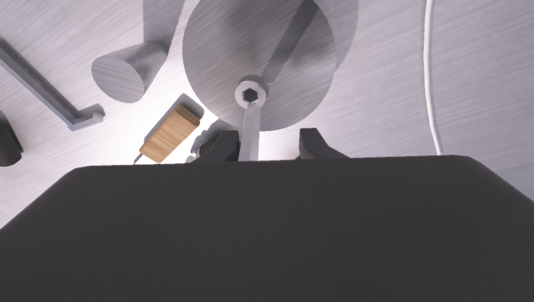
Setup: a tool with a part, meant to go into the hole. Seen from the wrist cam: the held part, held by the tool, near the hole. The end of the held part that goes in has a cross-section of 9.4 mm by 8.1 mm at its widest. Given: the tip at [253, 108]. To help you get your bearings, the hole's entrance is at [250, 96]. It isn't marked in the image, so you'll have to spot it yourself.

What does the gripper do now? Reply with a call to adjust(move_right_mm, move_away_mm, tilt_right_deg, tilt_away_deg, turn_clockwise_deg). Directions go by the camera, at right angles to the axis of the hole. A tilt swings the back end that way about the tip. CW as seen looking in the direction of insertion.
adjust(-3.3, -2.8, -1, 9, -21)
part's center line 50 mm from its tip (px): [248, 153]
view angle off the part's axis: 23 deg
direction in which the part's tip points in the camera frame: [-0.01, -0.54, 0.84]
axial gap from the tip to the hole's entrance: 9.8 mm
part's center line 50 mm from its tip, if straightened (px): [242, 165]
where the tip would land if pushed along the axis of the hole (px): [254, 101]
